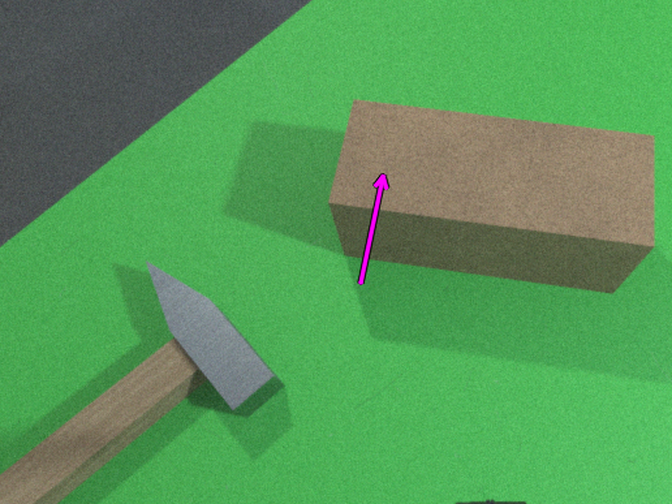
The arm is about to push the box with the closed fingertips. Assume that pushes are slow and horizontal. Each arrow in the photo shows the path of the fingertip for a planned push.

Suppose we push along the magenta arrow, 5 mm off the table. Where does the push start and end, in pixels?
From (360, 282) to (383, 176)

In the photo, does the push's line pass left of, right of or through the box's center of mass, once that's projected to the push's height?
Left of it

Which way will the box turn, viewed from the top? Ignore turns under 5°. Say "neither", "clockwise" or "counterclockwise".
clockwise
